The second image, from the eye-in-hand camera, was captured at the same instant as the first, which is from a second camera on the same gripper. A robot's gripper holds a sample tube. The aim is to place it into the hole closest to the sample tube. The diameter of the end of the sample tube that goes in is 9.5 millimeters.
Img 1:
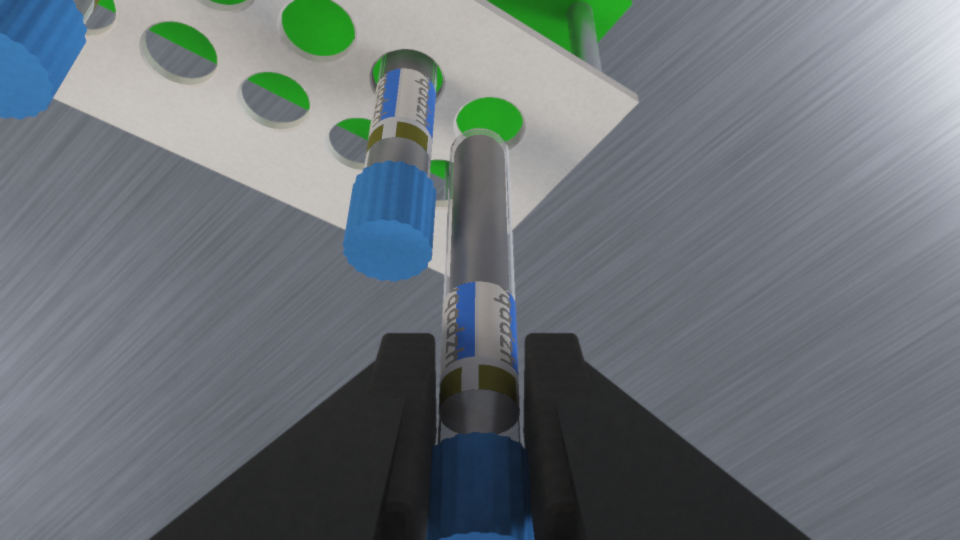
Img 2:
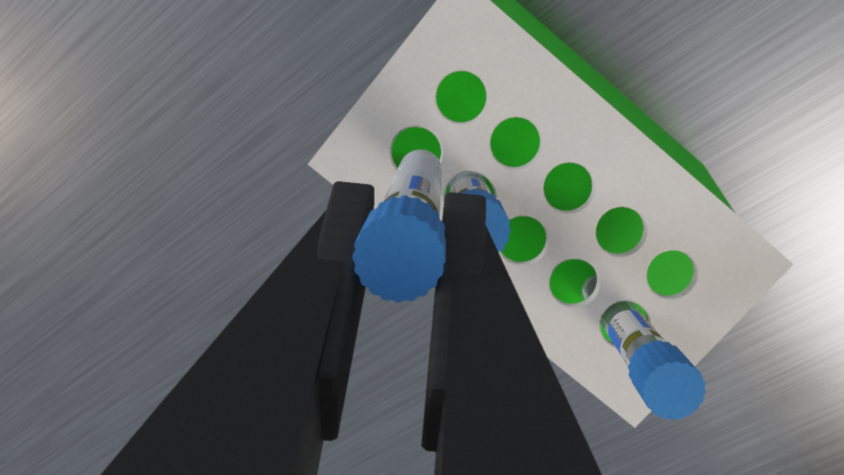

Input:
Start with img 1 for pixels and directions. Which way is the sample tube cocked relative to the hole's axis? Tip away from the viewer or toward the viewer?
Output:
Away

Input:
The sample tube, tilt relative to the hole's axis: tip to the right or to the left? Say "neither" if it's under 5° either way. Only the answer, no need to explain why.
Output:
neither

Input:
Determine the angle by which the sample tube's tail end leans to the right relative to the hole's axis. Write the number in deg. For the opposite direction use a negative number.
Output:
0.5

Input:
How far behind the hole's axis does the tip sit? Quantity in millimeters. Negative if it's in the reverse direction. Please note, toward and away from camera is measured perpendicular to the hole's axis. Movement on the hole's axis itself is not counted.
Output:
-2.9

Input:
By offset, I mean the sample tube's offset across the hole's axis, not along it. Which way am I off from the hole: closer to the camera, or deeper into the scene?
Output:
Closer to the camera.

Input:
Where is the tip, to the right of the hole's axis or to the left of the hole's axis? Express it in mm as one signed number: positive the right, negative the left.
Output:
-1.7

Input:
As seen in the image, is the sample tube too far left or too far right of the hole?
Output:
Too far left
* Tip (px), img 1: (479, 150)
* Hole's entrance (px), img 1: (489, 126)
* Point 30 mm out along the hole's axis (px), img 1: (489, 252)
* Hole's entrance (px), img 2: (416, 152)
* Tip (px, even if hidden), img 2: (420, 170)
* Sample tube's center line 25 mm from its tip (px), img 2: (415, 192)
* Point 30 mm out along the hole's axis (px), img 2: (410, 167)
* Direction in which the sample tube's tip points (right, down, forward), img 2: [0.04, -0.25, 0.97]
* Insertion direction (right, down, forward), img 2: [0.03, -0.21, 0.98]
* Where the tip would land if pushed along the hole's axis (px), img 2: (421, 165)
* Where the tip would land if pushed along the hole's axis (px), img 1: (479, 112)
